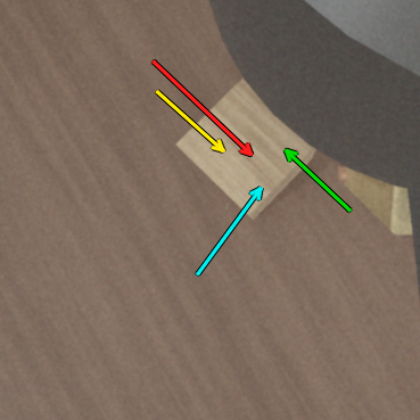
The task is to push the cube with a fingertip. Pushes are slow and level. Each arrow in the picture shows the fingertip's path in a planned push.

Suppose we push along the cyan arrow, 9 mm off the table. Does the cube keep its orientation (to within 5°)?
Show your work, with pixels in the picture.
The push goes from [197, 273] to [260, 188].
In the picture, it goes mostly up.
The center of mass is at [250, 152]. Projected to the push's height, it's at [251, 156].
The push's line passes right of the center of mass.
Pushing up, right of the center of mass, turns it counterclockwise.
Answer: No.
